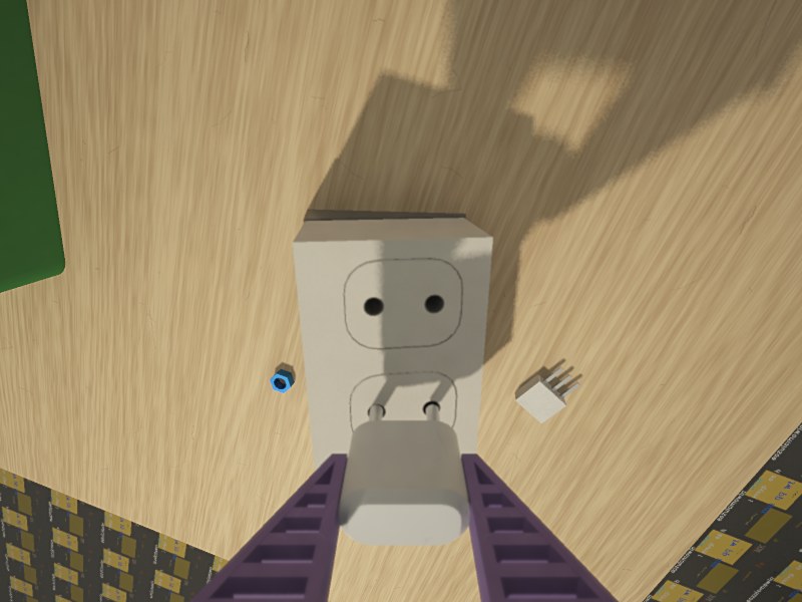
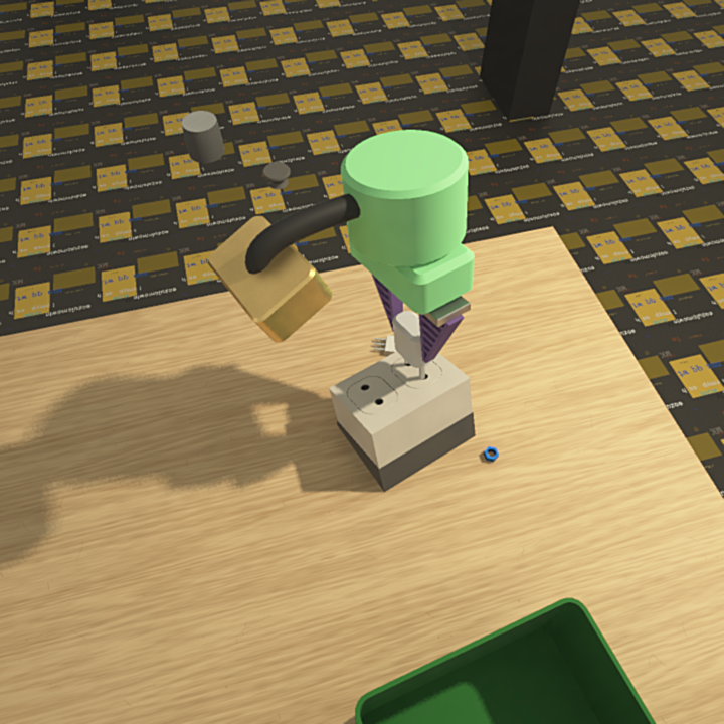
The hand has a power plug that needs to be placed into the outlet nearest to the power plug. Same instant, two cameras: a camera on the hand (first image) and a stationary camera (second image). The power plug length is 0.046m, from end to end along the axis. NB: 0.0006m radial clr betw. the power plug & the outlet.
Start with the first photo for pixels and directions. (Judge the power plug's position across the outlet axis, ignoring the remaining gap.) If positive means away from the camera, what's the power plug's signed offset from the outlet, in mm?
-1.4 mm

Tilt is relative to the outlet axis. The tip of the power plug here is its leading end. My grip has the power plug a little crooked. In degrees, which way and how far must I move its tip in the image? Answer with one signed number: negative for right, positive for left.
7°

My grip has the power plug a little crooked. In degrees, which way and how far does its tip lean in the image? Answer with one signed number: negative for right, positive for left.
-7°
